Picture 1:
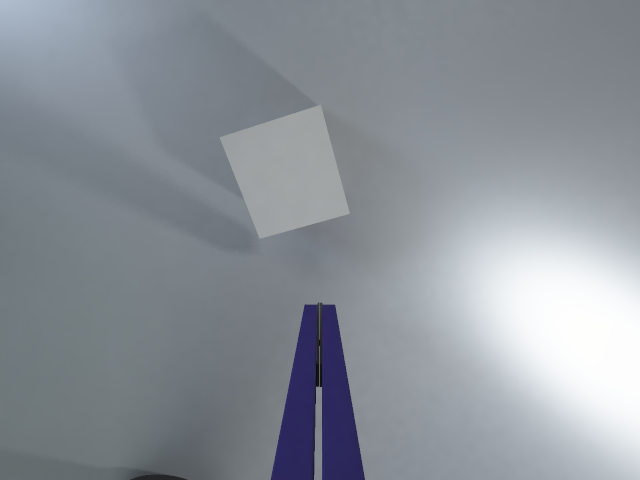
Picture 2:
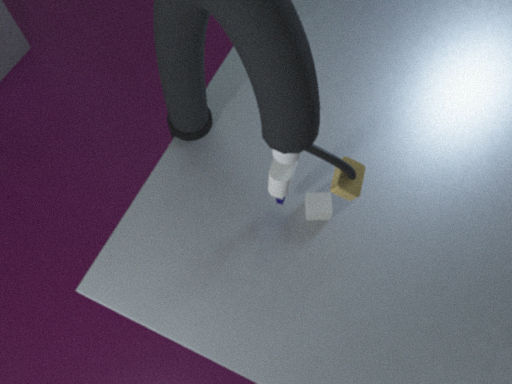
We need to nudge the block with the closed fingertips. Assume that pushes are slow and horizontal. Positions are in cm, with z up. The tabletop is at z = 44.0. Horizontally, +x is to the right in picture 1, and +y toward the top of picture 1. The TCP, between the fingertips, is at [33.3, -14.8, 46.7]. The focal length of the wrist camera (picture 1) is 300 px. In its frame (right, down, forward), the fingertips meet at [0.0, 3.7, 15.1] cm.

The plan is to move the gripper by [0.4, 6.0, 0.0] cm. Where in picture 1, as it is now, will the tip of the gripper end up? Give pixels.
[330, 196]

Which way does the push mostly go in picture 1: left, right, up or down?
up

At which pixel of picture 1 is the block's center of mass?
[291, 170]

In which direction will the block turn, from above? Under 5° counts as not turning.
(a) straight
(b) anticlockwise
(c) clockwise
b

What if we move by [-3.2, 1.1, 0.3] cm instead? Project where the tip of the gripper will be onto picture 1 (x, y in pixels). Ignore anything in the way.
[253, 297]

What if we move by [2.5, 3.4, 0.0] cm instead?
[373, 250]
